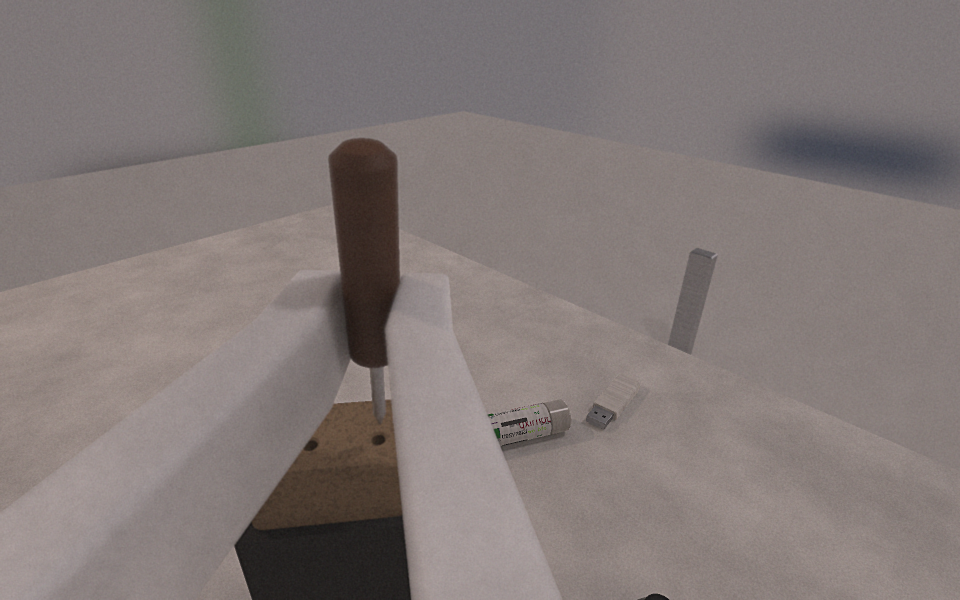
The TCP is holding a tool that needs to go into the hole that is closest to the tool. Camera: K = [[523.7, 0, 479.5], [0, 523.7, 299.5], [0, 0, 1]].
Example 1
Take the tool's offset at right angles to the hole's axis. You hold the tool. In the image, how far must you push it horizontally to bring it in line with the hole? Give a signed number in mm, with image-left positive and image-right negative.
+1 mm
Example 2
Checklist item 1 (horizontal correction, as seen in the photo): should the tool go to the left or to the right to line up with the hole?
Left
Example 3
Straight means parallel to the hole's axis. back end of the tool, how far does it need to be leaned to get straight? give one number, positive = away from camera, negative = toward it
+8.5°
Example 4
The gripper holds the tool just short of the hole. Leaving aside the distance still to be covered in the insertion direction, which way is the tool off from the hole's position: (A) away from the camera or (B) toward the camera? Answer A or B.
B
